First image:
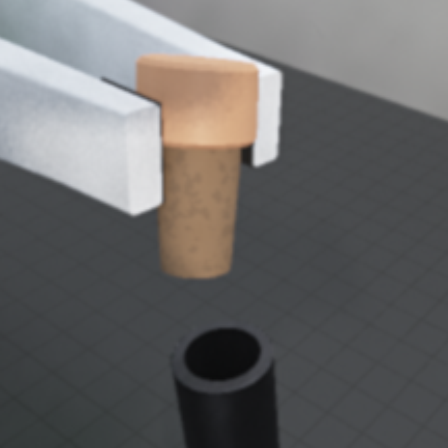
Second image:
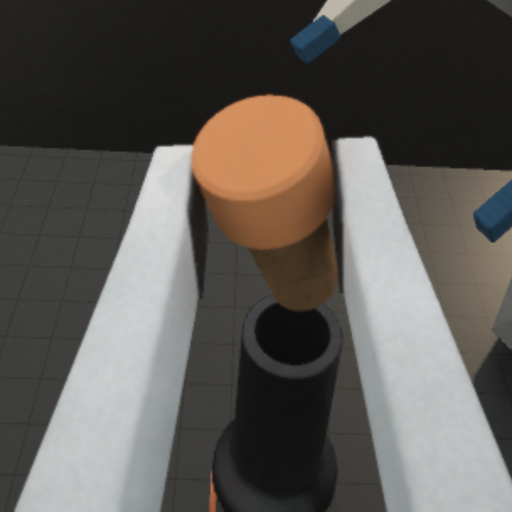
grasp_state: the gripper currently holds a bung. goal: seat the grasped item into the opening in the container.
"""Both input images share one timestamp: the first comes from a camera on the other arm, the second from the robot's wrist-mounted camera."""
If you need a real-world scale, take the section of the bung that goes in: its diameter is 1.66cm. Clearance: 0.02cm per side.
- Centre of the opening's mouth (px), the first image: [222, 353]
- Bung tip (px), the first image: [196, 266]
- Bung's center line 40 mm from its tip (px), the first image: [199, 72]
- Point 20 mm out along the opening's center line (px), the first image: [214, 284]
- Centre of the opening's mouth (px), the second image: [292, 331]
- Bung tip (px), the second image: [303, 278]
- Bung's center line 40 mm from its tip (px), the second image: [258, 150]
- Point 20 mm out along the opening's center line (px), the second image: [301, 267]
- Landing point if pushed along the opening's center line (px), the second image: [294, 351]
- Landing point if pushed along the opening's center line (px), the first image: [206, 344]

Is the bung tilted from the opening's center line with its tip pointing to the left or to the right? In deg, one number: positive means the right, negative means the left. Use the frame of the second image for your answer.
16

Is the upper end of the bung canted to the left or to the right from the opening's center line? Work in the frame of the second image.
Left

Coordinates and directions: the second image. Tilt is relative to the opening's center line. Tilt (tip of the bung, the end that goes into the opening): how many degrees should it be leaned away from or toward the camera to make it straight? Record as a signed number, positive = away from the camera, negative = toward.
-12°

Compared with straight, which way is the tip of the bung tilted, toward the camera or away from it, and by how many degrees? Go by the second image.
Away from the camera, 12°

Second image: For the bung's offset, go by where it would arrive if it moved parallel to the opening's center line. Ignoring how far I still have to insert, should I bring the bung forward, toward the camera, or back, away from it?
I should bring it back.

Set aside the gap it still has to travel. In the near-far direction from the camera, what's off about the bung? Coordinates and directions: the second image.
It's too near the camera.
